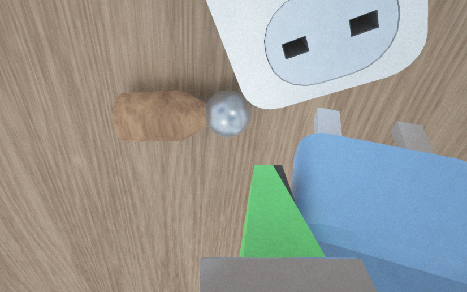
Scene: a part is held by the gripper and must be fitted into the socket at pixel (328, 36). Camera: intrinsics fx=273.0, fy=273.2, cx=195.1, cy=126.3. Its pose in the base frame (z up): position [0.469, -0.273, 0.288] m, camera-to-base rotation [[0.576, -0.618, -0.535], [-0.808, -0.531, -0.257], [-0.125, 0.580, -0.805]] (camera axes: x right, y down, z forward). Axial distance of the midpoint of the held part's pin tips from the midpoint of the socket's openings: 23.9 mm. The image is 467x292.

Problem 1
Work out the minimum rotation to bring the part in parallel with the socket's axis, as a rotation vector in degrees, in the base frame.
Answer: [8, 10, 0]

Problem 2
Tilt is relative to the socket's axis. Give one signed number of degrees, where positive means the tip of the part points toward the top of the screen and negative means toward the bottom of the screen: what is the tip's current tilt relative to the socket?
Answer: 3

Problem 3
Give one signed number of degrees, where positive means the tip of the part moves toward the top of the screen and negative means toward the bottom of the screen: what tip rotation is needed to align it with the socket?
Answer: -3

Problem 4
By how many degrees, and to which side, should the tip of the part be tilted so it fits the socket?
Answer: 12° to the left

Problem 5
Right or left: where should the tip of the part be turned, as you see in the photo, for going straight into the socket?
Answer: left

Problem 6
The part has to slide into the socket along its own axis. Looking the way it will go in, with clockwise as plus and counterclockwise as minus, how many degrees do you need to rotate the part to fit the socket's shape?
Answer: -25°

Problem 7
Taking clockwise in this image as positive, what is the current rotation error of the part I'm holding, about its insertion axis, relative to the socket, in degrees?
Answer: +25°

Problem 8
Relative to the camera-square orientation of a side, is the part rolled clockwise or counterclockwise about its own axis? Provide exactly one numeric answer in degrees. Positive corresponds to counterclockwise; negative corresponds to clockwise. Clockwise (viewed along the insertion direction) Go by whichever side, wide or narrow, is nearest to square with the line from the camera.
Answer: -28

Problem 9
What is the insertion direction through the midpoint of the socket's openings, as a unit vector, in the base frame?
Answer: [0.00, 0.00, -1.00]

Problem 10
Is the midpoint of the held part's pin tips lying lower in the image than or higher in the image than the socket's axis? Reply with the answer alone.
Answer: lower

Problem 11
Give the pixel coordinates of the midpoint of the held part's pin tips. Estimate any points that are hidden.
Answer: x=364, y=120

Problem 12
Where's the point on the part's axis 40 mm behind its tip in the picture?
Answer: x=389, y=235

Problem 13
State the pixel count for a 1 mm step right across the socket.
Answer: 3.0

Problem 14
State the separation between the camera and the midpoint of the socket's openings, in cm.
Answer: 10.9 cm

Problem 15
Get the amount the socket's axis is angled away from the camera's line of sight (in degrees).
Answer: 24 degrees

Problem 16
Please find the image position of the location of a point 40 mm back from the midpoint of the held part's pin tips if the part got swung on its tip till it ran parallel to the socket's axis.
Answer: x=443, y=238

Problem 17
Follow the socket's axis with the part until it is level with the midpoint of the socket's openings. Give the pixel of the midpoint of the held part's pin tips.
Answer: x=341, y=84

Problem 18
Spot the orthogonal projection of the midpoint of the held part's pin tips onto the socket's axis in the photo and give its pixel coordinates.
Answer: x=351, y=63
